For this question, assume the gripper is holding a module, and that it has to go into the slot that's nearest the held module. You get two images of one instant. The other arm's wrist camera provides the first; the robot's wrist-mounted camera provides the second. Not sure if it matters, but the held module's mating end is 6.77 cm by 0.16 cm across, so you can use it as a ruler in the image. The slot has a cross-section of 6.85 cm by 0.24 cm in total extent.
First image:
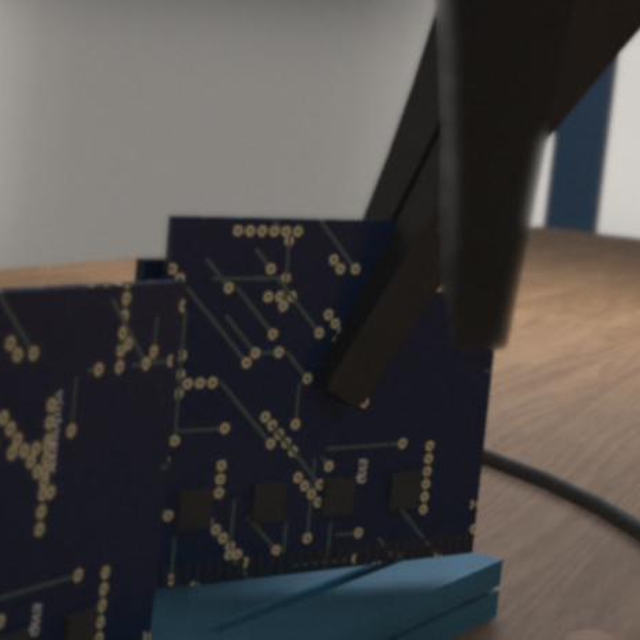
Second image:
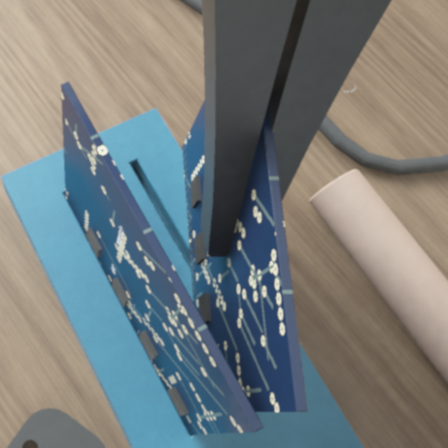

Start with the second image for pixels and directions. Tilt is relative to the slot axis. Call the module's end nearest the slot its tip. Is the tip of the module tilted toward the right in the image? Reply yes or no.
no

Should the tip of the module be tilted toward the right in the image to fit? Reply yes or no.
yes

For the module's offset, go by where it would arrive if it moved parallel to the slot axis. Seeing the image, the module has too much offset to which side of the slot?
The left

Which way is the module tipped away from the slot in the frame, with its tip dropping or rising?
rising

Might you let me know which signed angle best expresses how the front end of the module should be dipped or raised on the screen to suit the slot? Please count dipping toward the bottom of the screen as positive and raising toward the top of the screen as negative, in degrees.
+2°

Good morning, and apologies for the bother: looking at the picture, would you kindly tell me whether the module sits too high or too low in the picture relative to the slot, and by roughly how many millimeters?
Too low, by 0.8 mm

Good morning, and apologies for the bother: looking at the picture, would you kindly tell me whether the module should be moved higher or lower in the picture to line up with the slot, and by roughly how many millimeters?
Higher, by 0.8 mm

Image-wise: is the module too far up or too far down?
Too far down

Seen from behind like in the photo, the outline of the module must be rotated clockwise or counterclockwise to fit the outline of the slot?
counterclockwise

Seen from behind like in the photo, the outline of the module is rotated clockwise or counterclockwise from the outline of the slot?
clockwise

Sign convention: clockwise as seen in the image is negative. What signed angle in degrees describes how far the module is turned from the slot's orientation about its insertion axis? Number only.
-25
